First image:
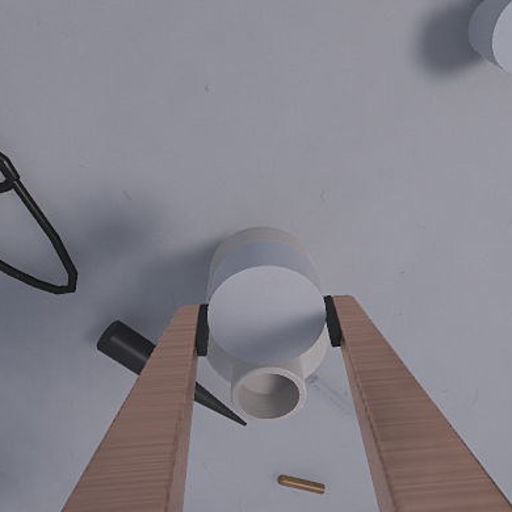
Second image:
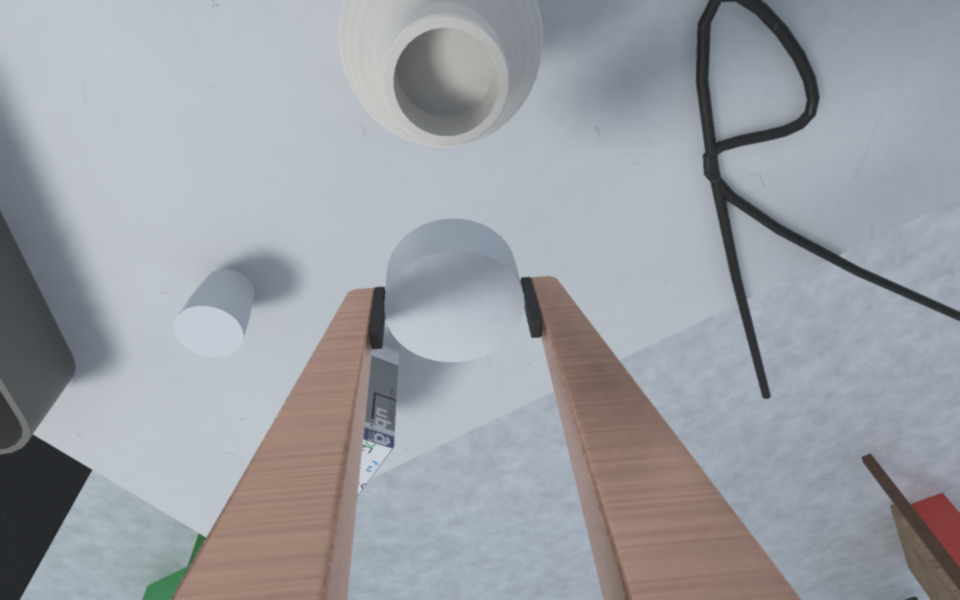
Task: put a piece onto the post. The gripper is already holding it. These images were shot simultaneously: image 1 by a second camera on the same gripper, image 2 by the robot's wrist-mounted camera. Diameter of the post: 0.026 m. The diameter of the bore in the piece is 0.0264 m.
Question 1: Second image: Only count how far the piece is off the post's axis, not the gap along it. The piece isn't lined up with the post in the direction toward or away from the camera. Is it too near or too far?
Too far

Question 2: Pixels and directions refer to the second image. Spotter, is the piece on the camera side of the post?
No
